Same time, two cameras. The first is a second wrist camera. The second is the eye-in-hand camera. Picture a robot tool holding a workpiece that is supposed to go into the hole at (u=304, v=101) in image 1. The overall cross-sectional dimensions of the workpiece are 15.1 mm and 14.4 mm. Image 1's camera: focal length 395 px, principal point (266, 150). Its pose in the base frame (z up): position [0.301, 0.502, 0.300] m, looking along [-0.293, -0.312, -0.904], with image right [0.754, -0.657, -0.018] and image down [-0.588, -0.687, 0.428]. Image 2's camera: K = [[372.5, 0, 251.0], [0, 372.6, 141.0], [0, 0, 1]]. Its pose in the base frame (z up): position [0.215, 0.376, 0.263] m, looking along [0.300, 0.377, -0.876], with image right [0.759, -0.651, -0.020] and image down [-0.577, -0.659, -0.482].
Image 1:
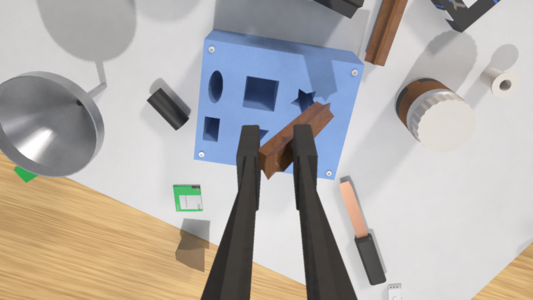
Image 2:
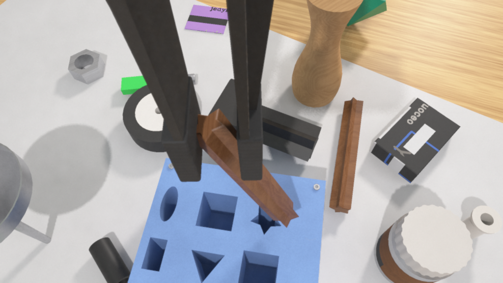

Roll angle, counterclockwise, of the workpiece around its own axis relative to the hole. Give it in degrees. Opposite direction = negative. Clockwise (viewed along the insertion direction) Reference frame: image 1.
10

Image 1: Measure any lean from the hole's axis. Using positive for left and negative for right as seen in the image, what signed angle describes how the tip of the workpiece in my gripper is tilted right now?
-19°

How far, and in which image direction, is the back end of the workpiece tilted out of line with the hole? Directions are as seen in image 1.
19° to the left

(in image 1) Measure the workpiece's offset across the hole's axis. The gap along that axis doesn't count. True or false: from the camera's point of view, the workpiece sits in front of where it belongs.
False

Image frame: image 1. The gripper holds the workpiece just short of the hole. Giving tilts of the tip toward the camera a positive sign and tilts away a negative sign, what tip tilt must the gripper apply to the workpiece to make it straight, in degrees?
+11°

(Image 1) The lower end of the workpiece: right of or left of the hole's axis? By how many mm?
right, 9.8 mm

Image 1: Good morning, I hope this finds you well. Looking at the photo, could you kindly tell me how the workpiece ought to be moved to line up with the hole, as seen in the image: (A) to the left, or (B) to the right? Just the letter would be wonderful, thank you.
A

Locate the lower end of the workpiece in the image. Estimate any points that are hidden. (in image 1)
(323, 111)

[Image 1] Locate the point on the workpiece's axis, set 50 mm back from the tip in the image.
(299, 134)

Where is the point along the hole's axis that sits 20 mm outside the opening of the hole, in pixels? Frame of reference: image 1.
(307, 111)

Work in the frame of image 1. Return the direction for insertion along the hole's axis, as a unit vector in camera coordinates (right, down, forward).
[0.02, -0.43, 0.90]

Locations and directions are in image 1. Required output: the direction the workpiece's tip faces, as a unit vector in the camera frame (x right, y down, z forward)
[0.38, -0.33, 0.86]

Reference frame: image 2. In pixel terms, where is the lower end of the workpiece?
(286, 214)

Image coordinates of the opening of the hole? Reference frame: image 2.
(266, 218)

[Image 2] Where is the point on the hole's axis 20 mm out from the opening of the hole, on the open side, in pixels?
(267, 207)

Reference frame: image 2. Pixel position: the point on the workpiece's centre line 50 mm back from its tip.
(252, 176)

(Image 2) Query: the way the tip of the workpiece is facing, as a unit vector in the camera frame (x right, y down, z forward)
[0.39, 0.51, 0.77]

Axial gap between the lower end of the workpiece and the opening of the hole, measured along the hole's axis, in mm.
14.0 mm

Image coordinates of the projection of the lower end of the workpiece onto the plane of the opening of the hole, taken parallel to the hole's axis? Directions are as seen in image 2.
(284, 222)

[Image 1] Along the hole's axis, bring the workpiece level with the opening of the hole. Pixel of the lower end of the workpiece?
(321, 104)
